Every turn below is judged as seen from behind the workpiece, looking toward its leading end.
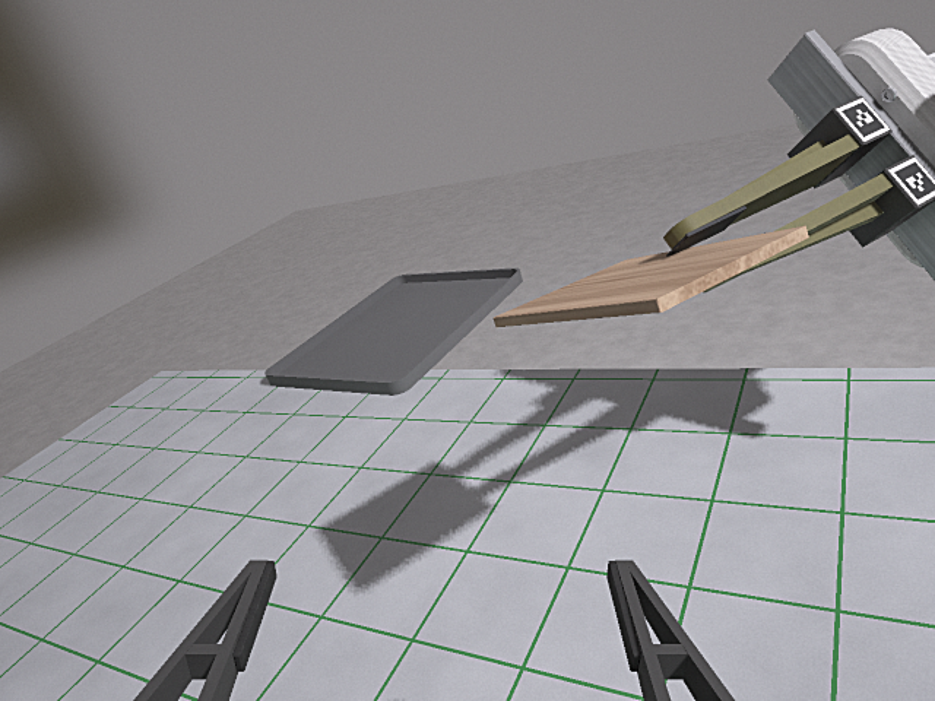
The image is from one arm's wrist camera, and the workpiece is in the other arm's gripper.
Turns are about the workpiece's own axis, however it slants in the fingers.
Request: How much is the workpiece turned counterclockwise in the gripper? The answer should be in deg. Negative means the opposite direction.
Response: 26.4
